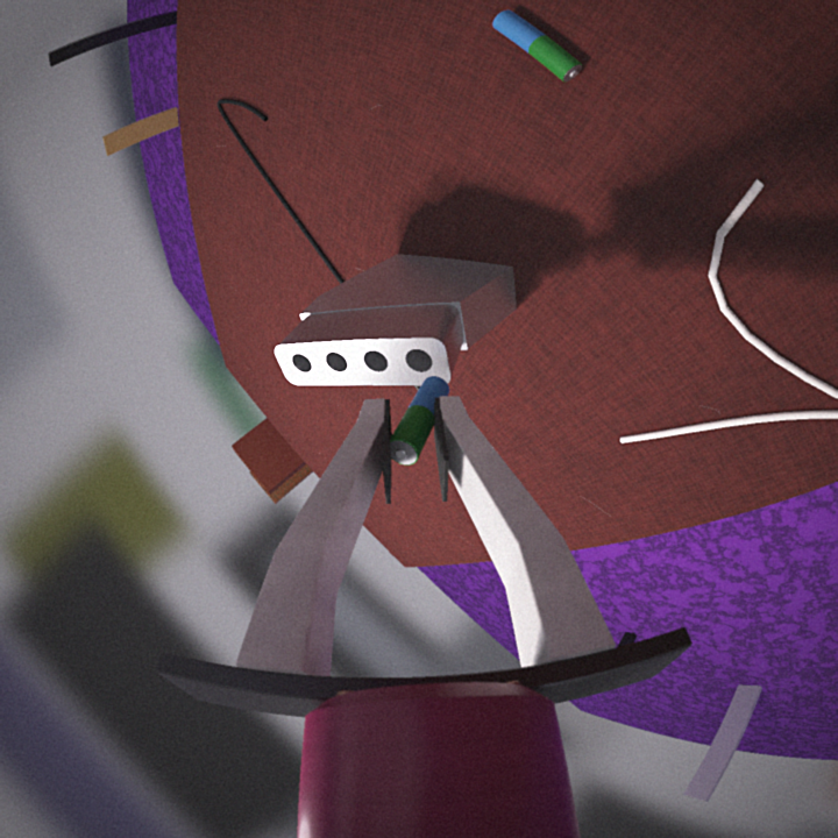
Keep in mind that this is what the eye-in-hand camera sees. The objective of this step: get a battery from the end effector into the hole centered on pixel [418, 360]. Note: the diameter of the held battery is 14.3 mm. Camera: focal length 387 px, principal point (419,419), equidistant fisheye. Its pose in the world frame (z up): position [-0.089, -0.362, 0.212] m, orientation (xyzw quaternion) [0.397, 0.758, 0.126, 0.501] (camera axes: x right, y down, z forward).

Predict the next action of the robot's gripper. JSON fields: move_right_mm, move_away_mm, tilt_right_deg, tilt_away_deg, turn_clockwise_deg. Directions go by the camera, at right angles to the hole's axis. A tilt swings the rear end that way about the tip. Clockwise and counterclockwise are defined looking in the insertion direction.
{"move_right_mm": -13.7, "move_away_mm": -2.6, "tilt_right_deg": 4, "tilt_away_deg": 5, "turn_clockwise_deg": 0}
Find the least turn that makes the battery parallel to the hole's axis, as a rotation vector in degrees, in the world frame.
[-4, 4, -3]
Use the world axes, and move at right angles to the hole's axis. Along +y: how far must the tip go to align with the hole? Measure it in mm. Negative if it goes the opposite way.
-13
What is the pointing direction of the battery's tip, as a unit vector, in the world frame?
[0.30, -0.31, -0.90]
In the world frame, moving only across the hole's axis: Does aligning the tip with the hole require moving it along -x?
Yes
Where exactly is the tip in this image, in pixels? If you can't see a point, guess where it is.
(436,387)
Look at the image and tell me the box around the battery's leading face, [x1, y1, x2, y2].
[422, 375, 449, 399]
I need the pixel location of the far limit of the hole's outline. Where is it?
(414,370)
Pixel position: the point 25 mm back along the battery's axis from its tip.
(420,416)
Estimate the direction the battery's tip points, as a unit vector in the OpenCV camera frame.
[0.32, -0.60, 0.74]
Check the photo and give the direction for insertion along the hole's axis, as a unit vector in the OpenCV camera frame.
[0.28, -0.68, 0.68]
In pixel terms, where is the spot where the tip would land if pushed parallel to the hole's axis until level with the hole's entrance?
(441,374)
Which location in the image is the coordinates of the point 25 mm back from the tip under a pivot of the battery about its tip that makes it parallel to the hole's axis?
(422,421)
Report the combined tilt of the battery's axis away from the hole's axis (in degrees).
6
